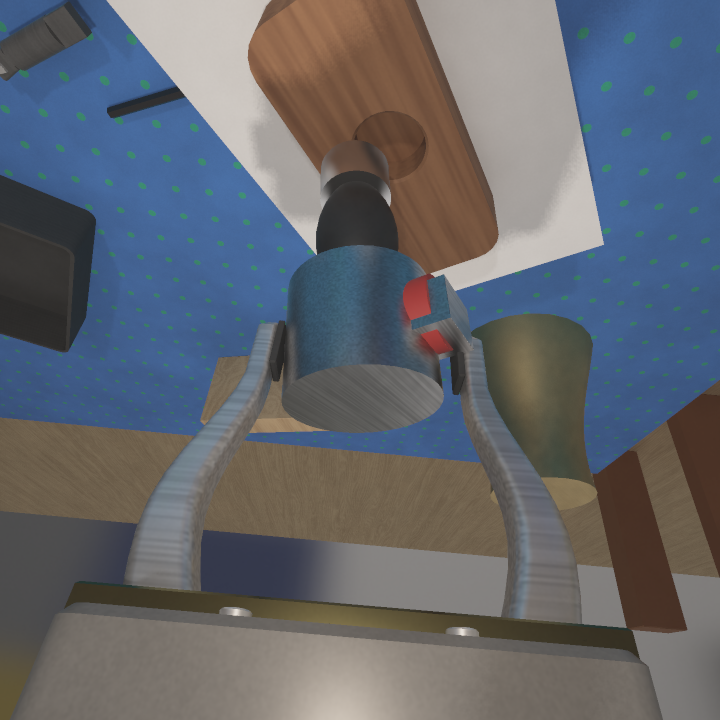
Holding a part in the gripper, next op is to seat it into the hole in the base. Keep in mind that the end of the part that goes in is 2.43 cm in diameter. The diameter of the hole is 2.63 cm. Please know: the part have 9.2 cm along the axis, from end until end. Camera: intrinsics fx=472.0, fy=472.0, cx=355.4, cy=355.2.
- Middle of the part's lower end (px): x=354, y=168
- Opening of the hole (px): x=389, y=149
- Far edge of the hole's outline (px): x=385, y=181
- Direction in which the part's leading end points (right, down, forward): [-0.02, -0.86, 0.50]
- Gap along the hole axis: 8 mm
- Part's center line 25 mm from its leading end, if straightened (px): x=348, y=213
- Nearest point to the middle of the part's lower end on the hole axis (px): x=388, y=161
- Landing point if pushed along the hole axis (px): x=356, y=156
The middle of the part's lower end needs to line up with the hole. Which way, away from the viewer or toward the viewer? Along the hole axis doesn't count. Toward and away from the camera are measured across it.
Toward
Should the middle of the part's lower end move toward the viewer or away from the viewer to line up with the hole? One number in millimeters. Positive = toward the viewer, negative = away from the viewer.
4
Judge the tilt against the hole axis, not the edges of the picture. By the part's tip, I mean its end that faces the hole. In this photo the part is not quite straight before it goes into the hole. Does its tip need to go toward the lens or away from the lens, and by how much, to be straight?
Away from the lens, 5°
